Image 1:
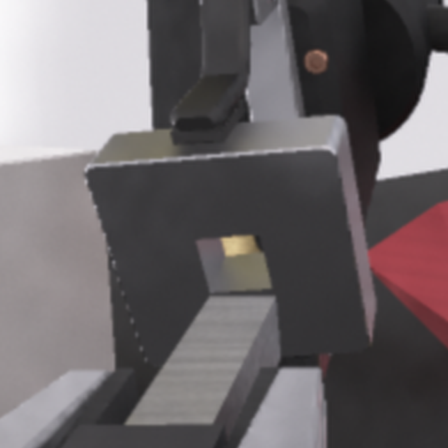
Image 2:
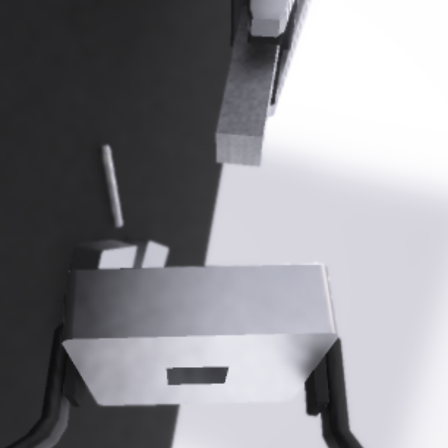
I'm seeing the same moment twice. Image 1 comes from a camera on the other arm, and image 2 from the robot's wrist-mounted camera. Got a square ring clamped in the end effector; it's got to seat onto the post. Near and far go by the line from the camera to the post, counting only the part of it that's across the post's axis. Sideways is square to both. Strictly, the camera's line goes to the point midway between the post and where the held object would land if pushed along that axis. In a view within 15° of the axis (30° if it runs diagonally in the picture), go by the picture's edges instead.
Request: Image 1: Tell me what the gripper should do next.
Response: Tilt the square ring's back end 6.6 degrees right and 10.6 degrees away from the camera, pivoting on its leading end. Turn it 4.2 degrees counterclockwise, as seen from its back end. Shift the square ring 6 mm right and 8 mm towards the camera. Then push it straight on.
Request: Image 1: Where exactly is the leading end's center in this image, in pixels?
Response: [234, 264]
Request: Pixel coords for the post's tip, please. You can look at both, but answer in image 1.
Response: [245, 327]
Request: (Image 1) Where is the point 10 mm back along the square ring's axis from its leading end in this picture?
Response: [247, 232]
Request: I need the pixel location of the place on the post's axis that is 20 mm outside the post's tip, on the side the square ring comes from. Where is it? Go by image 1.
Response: [275, 270]
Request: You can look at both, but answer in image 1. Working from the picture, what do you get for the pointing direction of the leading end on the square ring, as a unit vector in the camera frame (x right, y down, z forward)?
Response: [-0.01, 0.49, -0.87]
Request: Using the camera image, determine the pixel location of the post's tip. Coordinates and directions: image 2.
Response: [238, 150]
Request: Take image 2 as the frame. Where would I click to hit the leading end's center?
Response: [194, 316]
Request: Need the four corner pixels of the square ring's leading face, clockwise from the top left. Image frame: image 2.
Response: [64, 268], [330, 261], [284, 349], [100, 353]
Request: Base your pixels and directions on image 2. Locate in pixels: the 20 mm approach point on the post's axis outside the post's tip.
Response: [222, 239]
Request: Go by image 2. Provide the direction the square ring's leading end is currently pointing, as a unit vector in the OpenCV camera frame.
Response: [-0.02, -0.90, 0.43]
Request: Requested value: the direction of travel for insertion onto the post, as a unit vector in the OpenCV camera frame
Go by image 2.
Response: [0.20, -0.90, 0.40]
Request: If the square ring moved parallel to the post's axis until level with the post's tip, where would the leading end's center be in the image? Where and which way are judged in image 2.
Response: [221, 178]
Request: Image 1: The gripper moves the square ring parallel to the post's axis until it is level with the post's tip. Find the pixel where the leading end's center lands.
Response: [176, 352]
